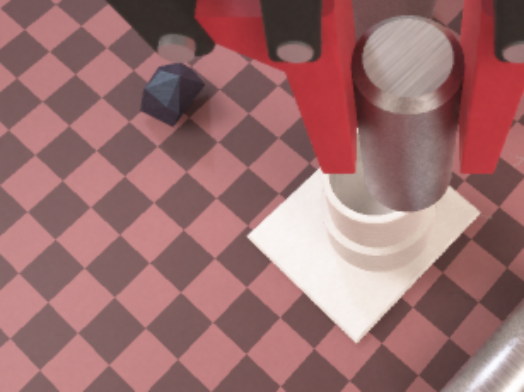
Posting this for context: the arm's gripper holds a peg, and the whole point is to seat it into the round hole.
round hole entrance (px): [375, 171]
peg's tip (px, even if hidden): [407, 174]
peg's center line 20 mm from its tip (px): [407, 134]
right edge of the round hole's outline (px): [422, 169]
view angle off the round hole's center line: 23°
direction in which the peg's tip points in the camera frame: [0.00, 0.45, 0.89]
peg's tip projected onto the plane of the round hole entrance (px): [407, 210]

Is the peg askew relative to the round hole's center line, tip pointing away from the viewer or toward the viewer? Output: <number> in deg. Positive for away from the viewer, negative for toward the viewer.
1

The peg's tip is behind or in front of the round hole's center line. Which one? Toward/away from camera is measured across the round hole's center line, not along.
in front

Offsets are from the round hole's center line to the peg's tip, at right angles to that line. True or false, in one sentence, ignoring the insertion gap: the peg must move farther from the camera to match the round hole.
True, it must move farther from the camera.

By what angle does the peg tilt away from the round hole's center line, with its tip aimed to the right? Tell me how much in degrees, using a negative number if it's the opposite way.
0

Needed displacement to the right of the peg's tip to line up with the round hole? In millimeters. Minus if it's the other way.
-7

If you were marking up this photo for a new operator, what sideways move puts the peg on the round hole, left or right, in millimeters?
Left, 7 mm
